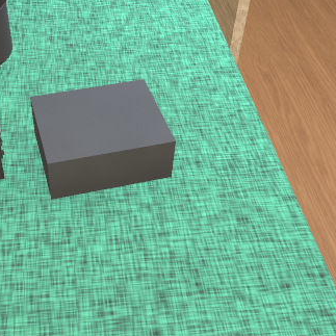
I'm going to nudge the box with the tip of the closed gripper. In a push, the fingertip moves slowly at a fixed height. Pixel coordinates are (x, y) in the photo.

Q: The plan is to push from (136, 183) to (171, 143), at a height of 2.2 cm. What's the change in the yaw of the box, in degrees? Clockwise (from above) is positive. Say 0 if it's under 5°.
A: -23
